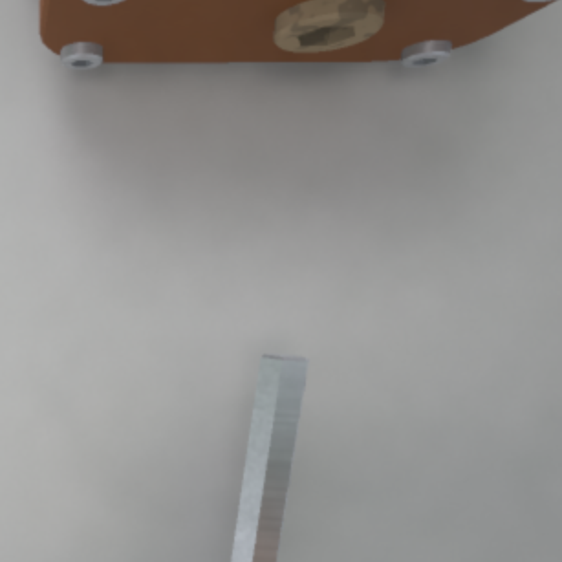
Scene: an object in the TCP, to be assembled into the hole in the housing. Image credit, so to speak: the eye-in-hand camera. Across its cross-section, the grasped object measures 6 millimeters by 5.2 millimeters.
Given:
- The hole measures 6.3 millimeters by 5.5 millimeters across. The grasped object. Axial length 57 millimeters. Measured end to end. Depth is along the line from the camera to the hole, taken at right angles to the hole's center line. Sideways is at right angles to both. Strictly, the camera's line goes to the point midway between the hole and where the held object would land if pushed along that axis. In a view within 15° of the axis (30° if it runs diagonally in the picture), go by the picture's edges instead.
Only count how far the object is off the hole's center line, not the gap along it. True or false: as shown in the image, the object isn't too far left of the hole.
False
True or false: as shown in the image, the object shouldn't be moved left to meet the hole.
True
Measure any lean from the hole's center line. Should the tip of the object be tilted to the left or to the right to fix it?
The tip should be tilted to the left.
